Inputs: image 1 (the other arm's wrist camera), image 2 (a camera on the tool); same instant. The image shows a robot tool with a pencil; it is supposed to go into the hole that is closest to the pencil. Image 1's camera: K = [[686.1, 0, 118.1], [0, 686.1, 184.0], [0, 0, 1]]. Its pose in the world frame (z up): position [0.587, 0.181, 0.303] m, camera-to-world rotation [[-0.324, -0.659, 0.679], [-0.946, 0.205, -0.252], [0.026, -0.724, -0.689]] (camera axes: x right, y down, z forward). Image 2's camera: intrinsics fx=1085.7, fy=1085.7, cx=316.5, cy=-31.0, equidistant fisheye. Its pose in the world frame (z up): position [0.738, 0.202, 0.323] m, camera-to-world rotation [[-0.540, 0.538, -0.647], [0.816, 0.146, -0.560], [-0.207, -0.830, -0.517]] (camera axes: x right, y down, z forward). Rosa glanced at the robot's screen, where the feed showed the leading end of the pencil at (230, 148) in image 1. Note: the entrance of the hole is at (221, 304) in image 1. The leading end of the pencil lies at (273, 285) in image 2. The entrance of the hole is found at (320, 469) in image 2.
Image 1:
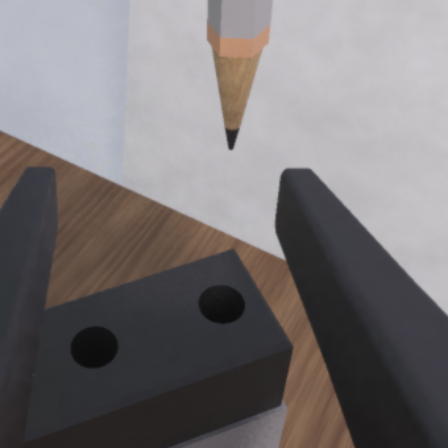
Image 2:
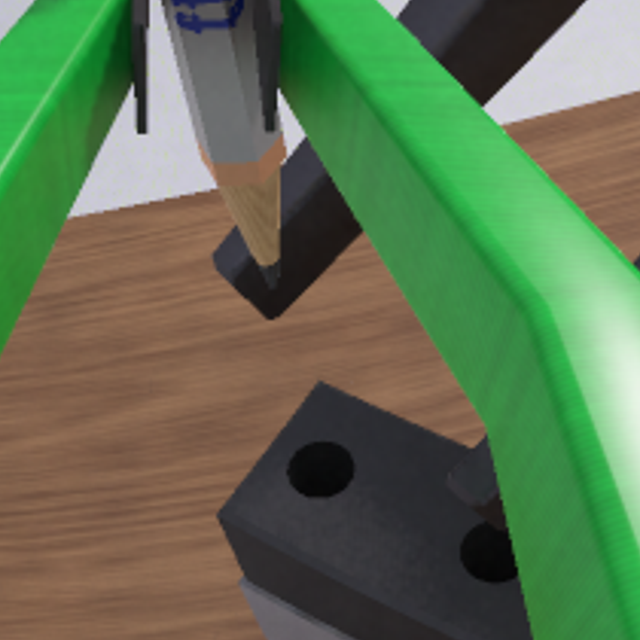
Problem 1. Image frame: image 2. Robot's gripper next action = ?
It's lined up and straight, so guide it straight in.
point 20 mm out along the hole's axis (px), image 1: (225, 252)
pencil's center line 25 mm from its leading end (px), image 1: (237, 37)
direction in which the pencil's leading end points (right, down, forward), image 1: [0.07, 0.69, 0.72]
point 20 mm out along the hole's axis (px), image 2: (305, 409)
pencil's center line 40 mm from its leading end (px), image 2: (220, 54)
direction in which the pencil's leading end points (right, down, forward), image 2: [0.12, 0.81, 0.57]
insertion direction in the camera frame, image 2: [0.12, 0.81, 0.57]
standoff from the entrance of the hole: 51.8 mm
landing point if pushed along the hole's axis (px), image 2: (321, 470)
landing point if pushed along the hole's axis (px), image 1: (220, 304)
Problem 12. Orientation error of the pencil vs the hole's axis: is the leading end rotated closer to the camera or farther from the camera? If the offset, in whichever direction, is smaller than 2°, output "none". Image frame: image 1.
none
